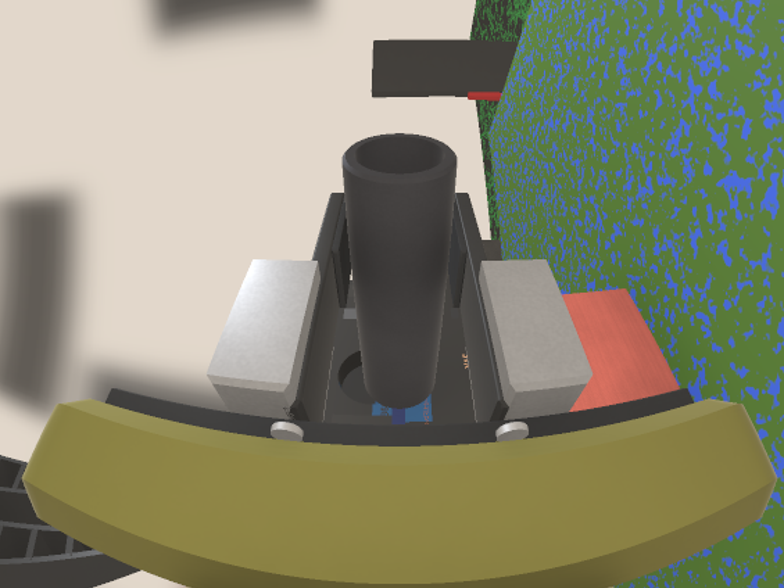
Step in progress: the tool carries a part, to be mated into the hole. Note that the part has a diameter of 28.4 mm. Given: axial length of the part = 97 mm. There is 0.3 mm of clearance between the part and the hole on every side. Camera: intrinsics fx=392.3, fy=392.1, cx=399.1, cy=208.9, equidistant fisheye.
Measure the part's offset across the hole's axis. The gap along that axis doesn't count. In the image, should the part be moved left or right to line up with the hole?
Left
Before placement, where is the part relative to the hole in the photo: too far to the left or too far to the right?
It's too far to the right.
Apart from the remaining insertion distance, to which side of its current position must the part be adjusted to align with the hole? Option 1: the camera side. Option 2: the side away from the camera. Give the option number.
2
